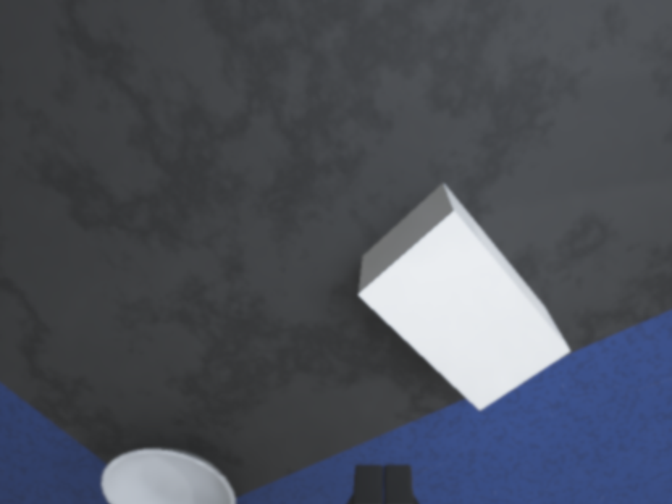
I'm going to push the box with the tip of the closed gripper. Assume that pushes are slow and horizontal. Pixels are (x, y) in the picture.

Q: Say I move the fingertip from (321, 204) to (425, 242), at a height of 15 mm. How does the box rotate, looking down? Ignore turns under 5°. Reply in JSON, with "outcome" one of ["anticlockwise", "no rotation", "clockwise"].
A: {"outcome": "clockwise"}
